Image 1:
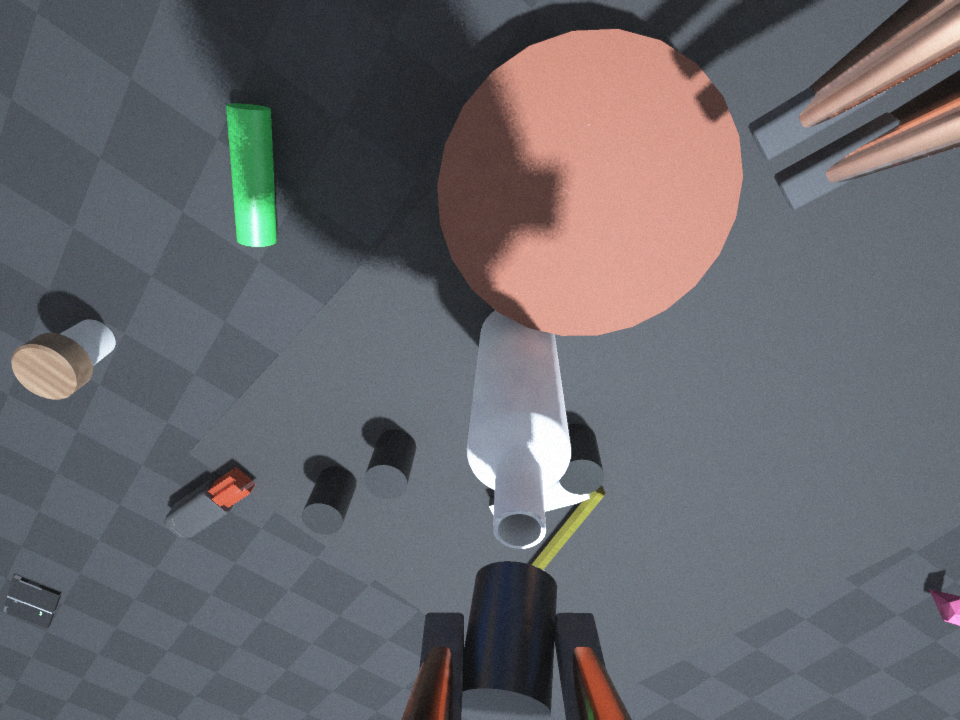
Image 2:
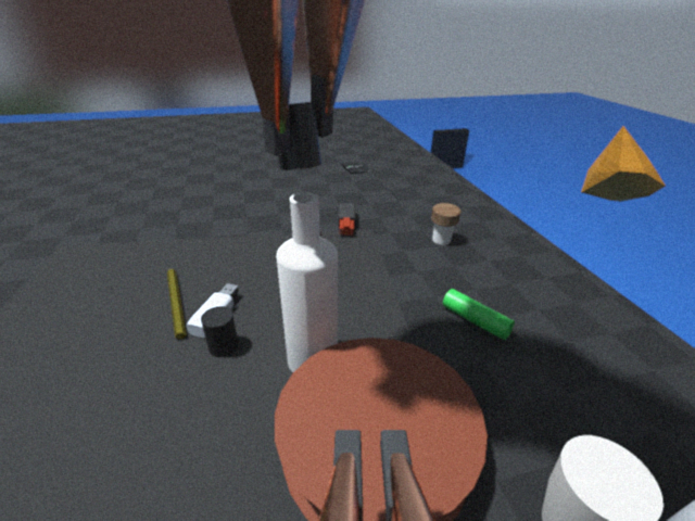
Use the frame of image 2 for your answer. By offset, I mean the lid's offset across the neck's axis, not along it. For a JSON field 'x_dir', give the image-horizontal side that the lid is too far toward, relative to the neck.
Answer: left
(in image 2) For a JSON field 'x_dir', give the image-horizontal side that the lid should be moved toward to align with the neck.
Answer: right
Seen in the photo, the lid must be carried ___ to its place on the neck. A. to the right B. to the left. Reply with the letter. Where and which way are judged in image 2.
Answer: A
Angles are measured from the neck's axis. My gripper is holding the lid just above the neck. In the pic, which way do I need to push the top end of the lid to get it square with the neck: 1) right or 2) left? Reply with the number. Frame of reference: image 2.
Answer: 1
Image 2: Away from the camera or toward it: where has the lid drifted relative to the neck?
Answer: Away from it
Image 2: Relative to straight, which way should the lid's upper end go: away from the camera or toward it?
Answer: Its upper end should go toward the camera.
